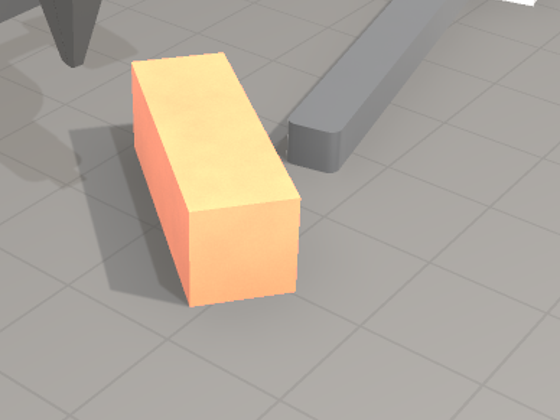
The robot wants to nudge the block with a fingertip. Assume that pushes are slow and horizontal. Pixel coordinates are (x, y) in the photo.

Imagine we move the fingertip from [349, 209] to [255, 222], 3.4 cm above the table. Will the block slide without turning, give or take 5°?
No
